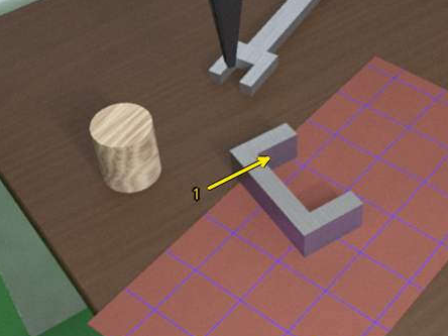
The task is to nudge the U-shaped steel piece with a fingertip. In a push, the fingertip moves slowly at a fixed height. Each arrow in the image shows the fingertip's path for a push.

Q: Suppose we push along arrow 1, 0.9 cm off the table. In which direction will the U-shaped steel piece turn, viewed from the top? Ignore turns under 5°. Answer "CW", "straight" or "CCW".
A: CW
